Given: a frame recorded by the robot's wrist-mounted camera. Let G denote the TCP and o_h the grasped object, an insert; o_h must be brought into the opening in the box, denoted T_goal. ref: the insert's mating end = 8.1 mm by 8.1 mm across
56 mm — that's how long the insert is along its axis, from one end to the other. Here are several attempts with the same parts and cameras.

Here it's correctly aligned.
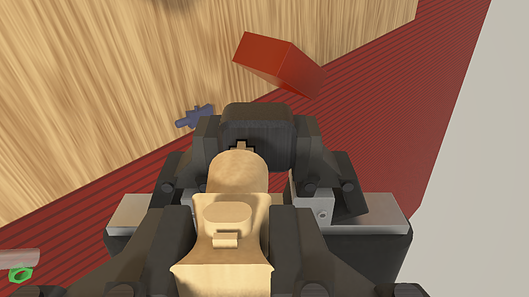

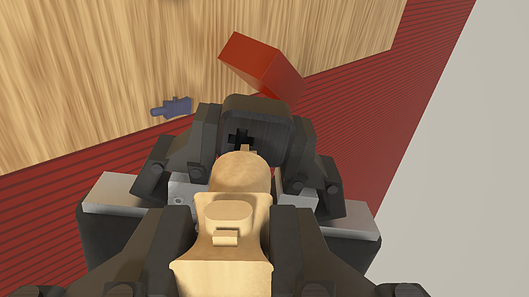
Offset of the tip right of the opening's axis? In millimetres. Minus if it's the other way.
1.9
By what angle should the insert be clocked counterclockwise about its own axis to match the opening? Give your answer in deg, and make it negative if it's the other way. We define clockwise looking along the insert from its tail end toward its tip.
-10
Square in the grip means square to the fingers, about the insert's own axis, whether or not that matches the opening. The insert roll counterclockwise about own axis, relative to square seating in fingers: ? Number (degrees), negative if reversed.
0
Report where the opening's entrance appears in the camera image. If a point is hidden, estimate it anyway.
(240, 140)
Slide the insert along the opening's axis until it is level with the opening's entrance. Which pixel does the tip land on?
(245, 148)
